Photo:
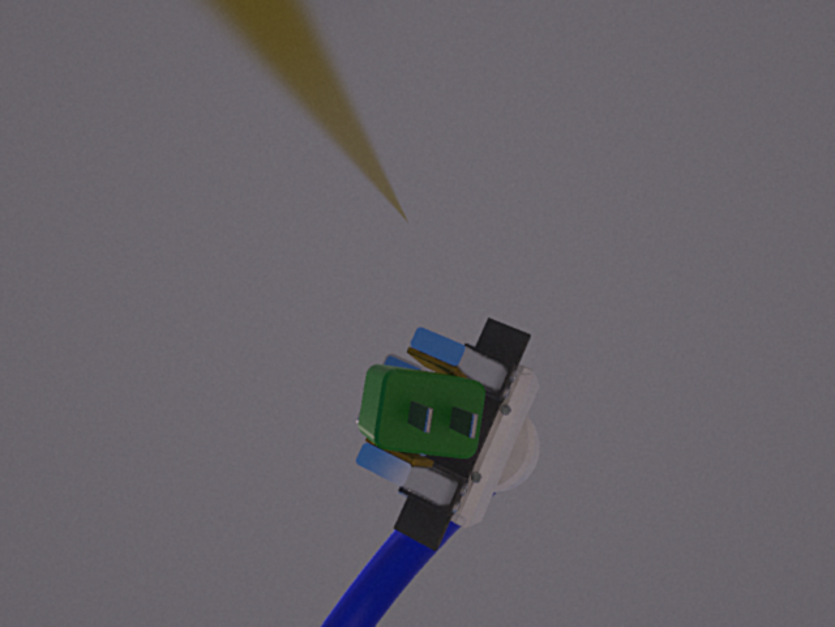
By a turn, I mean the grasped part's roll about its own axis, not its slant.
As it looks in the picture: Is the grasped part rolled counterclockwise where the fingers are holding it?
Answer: yes
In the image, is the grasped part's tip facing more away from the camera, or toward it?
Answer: toward
